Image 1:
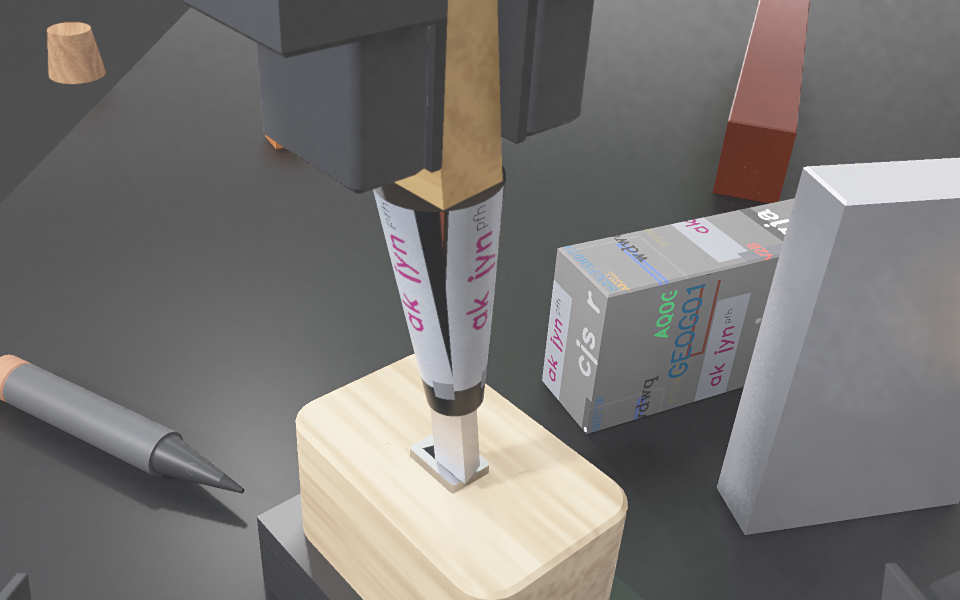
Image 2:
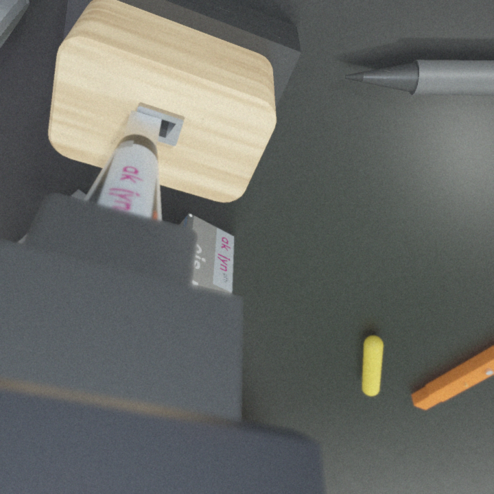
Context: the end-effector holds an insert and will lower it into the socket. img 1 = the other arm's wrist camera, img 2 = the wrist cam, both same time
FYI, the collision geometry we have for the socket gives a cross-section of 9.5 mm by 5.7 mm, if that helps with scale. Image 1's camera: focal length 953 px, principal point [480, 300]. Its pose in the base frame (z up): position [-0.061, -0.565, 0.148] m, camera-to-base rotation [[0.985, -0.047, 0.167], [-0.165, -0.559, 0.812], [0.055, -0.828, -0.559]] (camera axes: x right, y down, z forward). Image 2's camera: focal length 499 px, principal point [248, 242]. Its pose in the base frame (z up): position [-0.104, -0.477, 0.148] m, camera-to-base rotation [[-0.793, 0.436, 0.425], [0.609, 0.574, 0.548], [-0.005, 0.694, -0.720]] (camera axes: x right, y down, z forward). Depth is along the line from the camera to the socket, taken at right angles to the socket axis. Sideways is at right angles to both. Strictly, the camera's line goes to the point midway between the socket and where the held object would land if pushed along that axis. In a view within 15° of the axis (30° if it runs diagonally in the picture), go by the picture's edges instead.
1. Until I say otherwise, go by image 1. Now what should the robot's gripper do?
Swing the insert's tail end 5.4° right and 2.9° farther from the camera, pivoting on its tip. Move the insert 2.1 mm left and 3.1 mm farther from the camera. Then push it straight in.
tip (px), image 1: [460, 465]
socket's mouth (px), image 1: [449, 455]
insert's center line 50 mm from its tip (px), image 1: [443, 241]
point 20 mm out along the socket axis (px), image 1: [453, 372]
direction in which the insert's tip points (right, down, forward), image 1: [0.04, 0.80, 0.60]
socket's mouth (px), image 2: [157, 126]
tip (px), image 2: [144, 122]
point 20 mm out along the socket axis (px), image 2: [146, 167]
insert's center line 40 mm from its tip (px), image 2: [125, 201]
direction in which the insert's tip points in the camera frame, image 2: [-0.05, -0.63, 0.78]
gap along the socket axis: 0.5 mm
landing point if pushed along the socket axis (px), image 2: [145, 121]
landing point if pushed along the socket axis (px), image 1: [460, 467]
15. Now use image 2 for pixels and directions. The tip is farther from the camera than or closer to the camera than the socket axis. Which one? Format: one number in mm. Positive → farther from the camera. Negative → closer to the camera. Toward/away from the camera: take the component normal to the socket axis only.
-0.5
